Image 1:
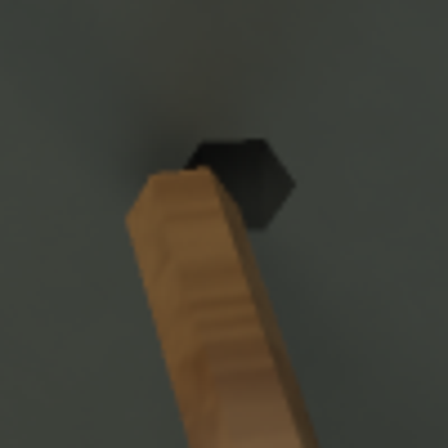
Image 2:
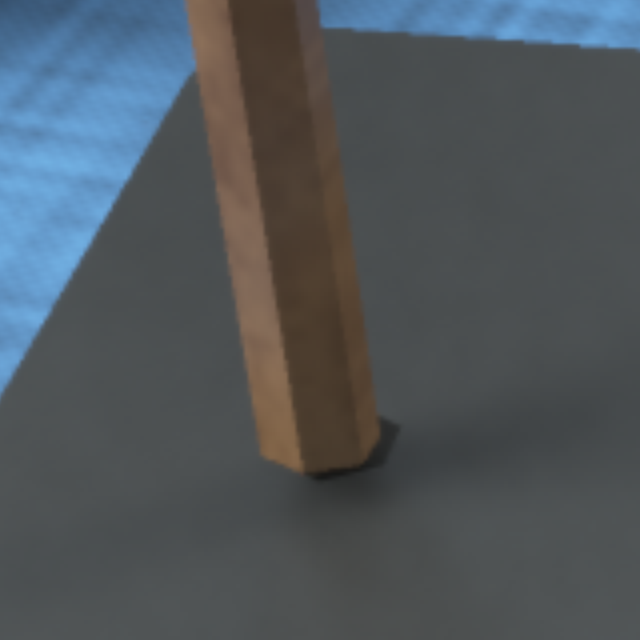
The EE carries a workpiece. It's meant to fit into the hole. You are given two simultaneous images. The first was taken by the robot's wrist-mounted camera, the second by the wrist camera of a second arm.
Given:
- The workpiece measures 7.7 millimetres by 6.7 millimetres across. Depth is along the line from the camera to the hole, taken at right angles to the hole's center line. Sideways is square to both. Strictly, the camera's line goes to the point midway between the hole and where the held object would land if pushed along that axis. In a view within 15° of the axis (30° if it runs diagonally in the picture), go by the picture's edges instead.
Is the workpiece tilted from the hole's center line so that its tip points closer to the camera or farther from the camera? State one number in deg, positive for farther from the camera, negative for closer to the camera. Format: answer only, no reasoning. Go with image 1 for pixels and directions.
0

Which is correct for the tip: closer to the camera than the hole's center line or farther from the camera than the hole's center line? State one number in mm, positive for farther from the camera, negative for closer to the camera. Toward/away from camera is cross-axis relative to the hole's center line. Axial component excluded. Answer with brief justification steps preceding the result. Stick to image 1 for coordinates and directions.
Image 1: tip at (180, 209), hole at (234, 185)
Image 2: tip at (322, 450), hole at (337, 442)
Let g be the gap along the axis, d the offset away from image 1's camera, and s the offset to the right in image 1
s ≈ -3.7 mm
In image 1 it looks 1.5 mm out along the axis: 0.56 g + 0.83 d + 0.02 s = 1.5
In image 2 it looks -0.3 mm out along the axis: 0.81 g - 0.23 d + 0.54 s = -0.3
Solving: g = 2.2 mm, d = 0.4 mm
=> 0.4

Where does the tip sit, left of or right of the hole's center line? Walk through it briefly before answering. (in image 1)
Tip at (180, 209), hole at (234, 185)
Gap along the axis ≈ 2.1 mm
Pushed straight in, it lands at (180, 191)
Its miss has a component of 53.6 px left
Scale that way ≈ 14.62 px/mm
Offset = 53.6 / 14.62 = 3.7 mm
=> Left
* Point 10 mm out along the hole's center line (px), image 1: (237, 271)
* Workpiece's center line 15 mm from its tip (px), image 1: (221, 341)
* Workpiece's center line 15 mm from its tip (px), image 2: (288, 236)
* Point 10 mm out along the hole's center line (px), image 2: (307, 316)
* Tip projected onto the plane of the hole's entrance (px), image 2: (328, 476)

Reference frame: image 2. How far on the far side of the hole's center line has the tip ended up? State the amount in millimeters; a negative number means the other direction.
-3.5
